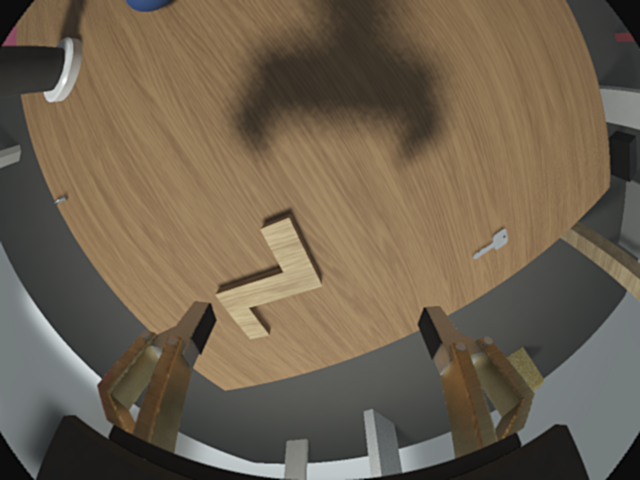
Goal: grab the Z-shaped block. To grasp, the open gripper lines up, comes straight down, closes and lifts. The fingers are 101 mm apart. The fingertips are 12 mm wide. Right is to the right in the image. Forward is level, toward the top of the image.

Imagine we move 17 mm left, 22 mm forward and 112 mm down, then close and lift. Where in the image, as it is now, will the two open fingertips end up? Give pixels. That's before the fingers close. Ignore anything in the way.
[241, 201] and [358, 203]

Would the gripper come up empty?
Yes

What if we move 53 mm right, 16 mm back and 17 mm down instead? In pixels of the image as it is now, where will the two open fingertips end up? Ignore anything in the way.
[321, 315] and [474, 306]

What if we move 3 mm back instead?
[215, 316] and [418, 320]

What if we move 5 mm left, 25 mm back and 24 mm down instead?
[230, 314] and [390, 318]

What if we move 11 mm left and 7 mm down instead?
[199, 301] and [395, 308]

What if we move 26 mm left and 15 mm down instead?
[184, 290] and [365, 299]

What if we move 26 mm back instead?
[227, 345] and [407, 348]

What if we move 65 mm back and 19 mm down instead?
[248, 358] and [387, 360]

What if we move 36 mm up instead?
[185, 371] and [446, 376]
